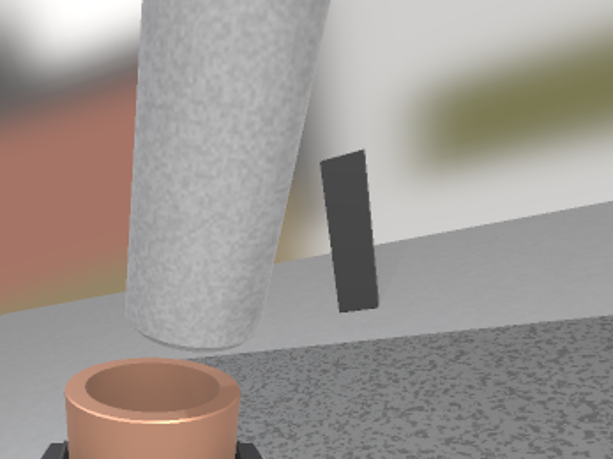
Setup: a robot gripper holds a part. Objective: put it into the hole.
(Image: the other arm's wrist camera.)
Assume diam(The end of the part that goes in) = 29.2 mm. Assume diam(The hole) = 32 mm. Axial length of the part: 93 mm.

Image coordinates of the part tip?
(191, 325)
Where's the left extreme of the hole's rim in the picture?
(85, 383)
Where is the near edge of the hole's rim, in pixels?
(149, 412)
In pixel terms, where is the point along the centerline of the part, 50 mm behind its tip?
(228, 43)
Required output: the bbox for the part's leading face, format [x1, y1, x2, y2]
[134, 302, 248, 352]
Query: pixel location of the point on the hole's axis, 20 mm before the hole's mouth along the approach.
(153, 300)
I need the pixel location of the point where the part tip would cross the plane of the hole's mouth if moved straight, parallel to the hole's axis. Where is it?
(188, 391)
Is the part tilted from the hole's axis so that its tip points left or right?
Left
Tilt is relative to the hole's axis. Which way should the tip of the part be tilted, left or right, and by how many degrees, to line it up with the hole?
Right, 4 degrees
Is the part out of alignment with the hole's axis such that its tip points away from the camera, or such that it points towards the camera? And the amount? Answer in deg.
Away, 10°
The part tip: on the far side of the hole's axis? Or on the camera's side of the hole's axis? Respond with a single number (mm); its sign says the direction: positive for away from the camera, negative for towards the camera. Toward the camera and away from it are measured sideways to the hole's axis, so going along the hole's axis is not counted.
-3.7
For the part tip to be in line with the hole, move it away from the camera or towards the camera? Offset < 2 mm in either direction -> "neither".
Away
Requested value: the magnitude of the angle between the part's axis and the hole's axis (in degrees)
11°
